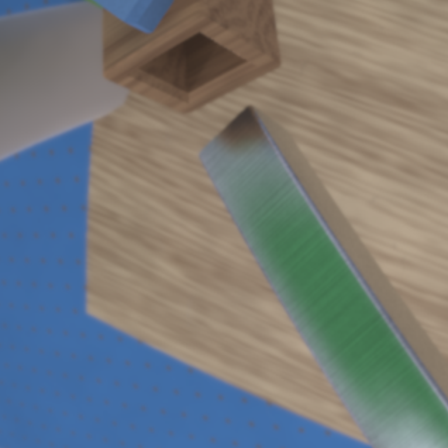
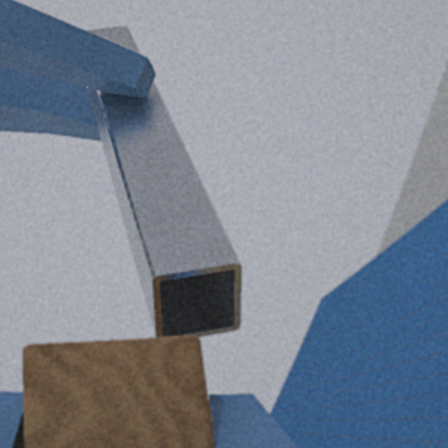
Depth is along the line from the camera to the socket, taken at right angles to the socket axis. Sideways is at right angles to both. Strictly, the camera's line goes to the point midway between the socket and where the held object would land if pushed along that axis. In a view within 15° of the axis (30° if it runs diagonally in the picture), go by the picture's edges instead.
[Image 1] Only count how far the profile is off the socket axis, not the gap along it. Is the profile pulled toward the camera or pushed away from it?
pushed
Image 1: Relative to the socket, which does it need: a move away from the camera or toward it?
toward
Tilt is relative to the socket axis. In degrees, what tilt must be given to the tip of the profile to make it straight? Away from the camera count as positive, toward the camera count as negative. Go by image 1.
-17.5°
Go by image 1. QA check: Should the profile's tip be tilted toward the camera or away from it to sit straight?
The tip should be tilted 17.5° toward the camera.
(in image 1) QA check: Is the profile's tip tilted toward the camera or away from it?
The tip is tilted 17.5° away from the camera.
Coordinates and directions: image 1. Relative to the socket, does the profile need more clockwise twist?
No.
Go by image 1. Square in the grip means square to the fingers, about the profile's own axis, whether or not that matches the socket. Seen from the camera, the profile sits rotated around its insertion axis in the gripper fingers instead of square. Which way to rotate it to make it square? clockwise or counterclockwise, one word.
clockwise
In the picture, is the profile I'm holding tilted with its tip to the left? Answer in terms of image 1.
Yes
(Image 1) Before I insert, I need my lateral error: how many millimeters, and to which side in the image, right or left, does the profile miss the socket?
8.4 mm, right
